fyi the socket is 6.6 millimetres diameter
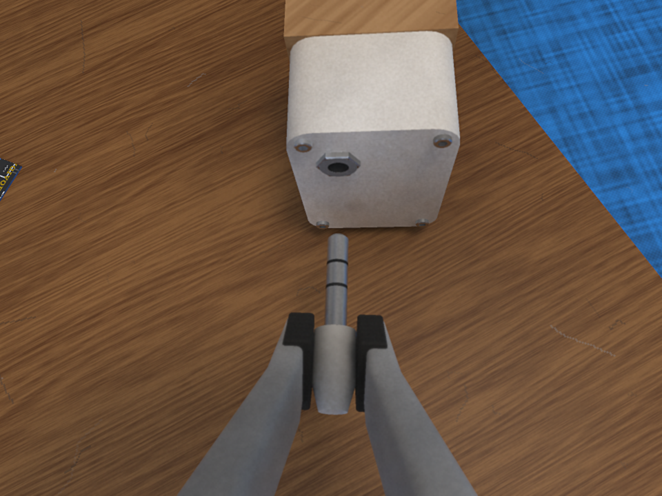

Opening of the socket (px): (338, 167)
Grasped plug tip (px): (338, 237)
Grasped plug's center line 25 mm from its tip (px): (335, 314)
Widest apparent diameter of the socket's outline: 21 px
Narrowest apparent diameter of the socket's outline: 10 px
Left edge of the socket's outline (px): (327, 167)
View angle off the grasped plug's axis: 61°
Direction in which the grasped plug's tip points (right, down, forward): [0.03, -0.89, 0.46]
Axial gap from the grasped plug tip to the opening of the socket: 21.6 mm
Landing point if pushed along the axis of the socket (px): (338, 173)

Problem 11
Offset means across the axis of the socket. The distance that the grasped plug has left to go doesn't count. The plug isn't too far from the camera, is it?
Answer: Yes, it is.

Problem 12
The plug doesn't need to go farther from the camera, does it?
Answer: No, it doesn't.

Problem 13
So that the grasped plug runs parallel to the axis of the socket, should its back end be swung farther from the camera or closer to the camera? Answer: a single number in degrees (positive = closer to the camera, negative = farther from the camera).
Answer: -8

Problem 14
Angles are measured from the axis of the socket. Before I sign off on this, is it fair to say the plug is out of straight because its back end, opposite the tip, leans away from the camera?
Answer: No
